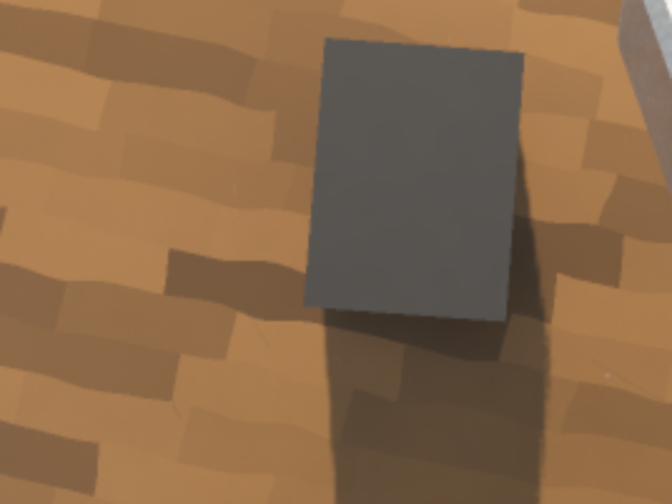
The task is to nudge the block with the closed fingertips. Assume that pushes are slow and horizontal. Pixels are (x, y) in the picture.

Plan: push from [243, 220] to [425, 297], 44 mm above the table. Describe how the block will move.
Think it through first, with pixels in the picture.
In the picture, it goes mostly right.
The center of mass is at [416, 186]. Projected to the push's height, it's at [415, 182].
The push's line passes below the center of mass.
Pushing right, below the center of mass, turns it counterclockwise.
Answer: It slides, and turns counterclockwise by about 50° (seen from above).
